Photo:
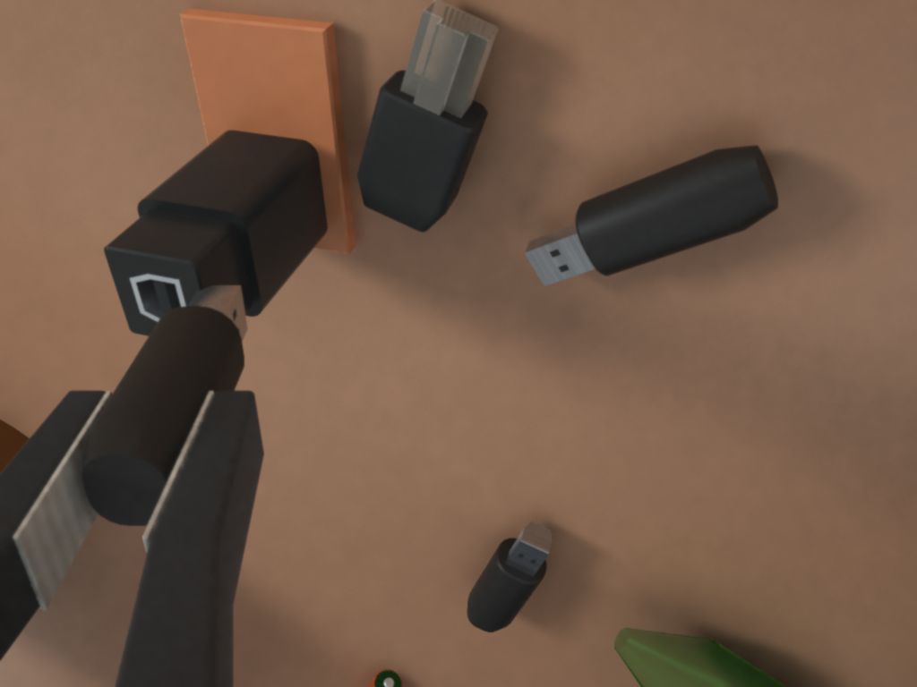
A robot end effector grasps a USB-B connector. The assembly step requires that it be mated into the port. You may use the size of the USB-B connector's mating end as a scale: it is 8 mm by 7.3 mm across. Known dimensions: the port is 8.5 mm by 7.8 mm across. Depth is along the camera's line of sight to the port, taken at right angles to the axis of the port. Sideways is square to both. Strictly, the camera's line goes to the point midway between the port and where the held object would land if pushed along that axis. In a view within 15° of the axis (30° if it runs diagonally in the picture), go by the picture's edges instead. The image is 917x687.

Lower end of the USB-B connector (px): [221, 306]
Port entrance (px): [160, 300]
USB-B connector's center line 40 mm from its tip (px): [138, 468]
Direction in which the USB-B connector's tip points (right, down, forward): [0.00, -0.52, 0.85]
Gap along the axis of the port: 1.6 mm
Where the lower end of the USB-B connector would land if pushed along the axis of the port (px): [227, 301]
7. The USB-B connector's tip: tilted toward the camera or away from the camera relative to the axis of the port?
Away
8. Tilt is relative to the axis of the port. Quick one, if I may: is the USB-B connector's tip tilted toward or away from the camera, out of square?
Away
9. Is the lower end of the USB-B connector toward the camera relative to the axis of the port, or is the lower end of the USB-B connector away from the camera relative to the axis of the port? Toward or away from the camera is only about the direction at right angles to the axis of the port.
Toward
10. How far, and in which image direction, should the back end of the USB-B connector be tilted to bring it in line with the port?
7° to the left
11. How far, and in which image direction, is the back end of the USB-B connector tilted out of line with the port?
7° to the right
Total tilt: 19°
